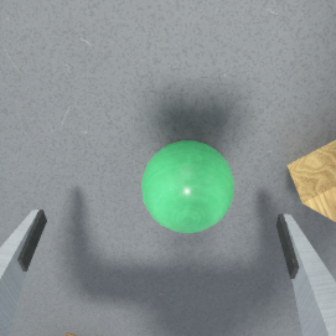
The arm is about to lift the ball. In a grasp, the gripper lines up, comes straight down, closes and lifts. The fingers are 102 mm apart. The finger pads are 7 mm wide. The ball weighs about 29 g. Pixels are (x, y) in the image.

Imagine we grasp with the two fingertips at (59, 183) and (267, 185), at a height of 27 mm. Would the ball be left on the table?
No
